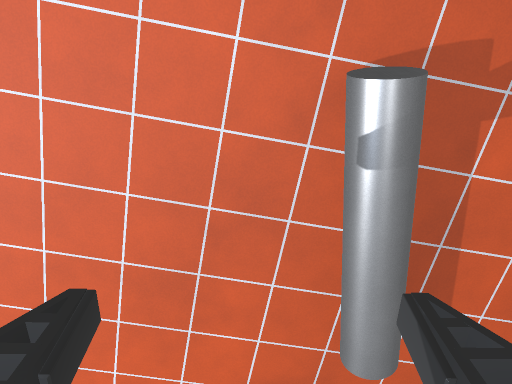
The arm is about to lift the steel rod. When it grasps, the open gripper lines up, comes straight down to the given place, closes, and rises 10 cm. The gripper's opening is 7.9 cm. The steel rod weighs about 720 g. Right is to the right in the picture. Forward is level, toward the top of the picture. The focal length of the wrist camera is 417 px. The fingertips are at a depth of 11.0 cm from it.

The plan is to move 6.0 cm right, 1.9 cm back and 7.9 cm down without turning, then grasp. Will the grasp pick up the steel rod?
Yes.

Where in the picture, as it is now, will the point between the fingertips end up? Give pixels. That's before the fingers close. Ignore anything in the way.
(382, 224)

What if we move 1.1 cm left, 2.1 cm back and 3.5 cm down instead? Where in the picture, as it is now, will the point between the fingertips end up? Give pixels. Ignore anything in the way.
(220, 288)

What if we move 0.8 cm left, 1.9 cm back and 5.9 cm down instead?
(231, 249)
